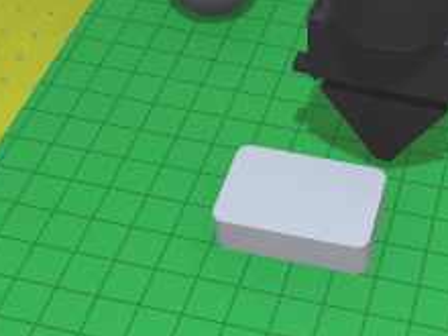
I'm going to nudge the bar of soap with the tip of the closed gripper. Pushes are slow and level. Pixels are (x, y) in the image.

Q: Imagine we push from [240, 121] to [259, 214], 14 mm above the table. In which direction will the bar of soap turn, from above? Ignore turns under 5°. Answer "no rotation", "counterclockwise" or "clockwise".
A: counterclockwise
